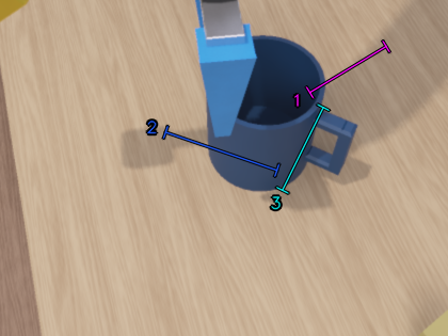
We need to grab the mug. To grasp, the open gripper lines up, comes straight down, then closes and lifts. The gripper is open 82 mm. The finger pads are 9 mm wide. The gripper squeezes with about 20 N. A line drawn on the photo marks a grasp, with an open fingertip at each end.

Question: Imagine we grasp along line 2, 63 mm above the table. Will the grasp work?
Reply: No.
